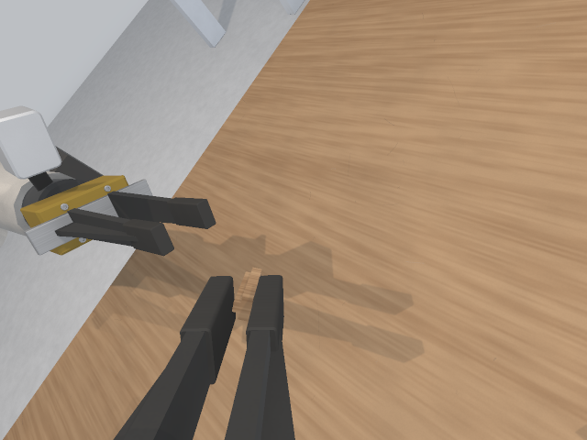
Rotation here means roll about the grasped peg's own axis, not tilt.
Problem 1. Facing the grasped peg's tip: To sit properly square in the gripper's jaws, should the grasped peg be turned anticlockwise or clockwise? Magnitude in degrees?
Clockwise, 14 degrees
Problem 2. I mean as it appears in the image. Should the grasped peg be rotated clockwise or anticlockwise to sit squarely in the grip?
Anticlockwise
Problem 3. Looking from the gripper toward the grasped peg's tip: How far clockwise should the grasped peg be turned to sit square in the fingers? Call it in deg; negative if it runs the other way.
-14
